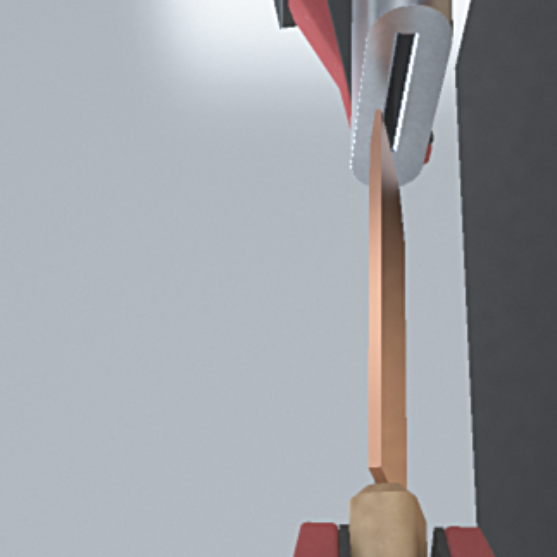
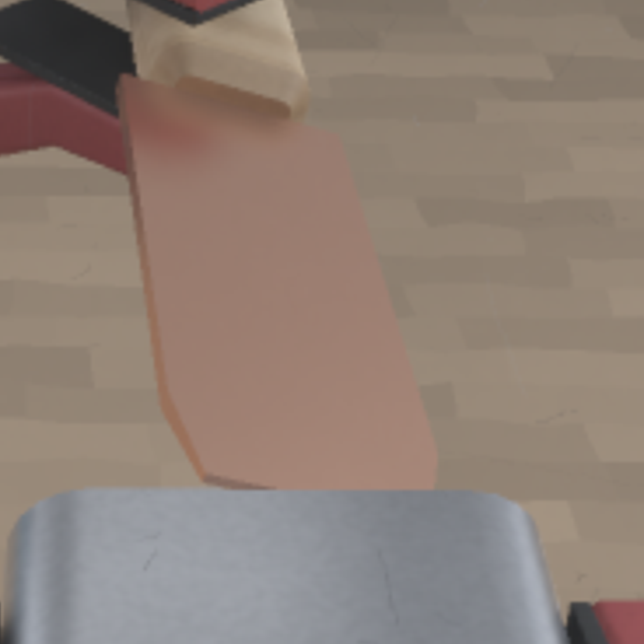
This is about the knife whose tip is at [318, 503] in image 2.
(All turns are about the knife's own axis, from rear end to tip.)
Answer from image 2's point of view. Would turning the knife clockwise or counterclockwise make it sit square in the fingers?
Counterclockwise
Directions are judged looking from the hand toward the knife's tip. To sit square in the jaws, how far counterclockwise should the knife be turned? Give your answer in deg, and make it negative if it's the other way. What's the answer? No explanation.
-16
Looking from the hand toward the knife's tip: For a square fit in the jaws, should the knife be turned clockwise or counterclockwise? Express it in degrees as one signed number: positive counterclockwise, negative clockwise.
-16
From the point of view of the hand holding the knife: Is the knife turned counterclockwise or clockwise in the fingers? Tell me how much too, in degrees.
16 degrees counterclockwise
